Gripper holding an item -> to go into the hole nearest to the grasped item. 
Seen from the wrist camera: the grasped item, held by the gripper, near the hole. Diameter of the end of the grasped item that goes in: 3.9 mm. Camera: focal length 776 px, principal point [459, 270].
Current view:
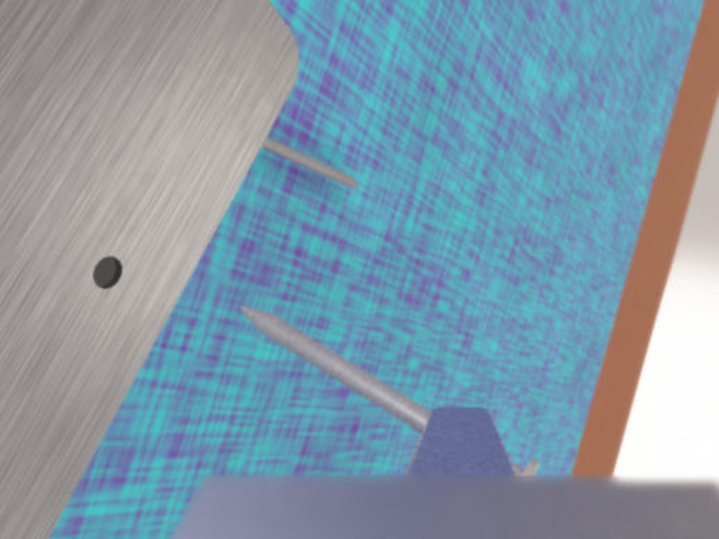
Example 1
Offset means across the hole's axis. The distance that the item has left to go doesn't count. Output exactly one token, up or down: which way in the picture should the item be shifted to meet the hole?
down
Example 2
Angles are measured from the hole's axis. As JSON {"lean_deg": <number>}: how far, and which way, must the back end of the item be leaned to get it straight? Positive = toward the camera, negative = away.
{"lean_deg": 11}
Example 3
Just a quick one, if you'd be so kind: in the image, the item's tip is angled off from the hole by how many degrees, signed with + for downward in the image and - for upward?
-12°
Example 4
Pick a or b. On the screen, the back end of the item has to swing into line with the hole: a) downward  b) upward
b
